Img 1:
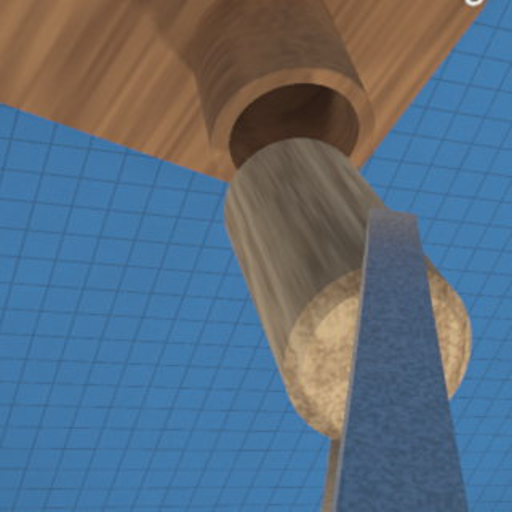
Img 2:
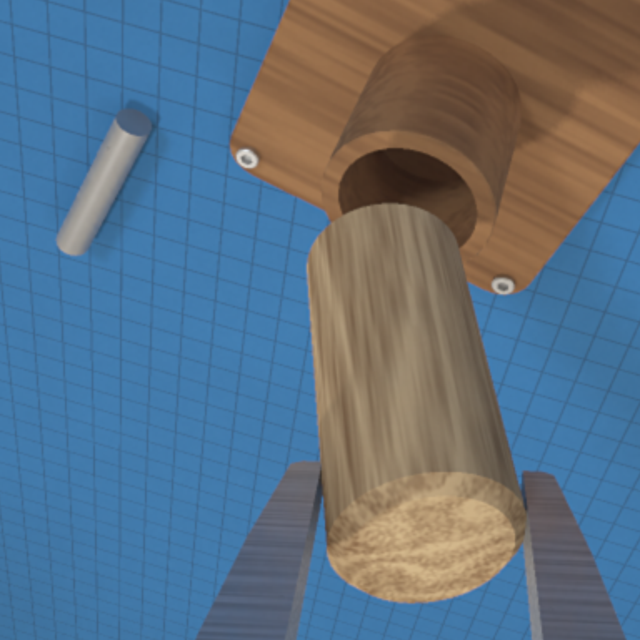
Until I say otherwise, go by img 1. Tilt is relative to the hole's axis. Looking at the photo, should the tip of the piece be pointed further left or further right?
It should be pointed further right.

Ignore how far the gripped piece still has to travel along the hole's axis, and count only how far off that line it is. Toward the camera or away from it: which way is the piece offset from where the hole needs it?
Toward

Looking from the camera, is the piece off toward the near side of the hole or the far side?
Near side

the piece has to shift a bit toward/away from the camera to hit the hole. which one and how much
away, 2 mm

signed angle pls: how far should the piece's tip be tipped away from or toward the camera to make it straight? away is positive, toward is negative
-19.0°

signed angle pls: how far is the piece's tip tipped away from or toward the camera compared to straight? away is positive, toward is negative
+19.0°

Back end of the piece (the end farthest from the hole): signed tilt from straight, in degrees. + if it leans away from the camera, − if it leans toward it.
-19.0°

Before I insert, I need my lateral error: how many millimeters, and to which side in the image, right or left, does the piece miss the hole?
4 mm, left
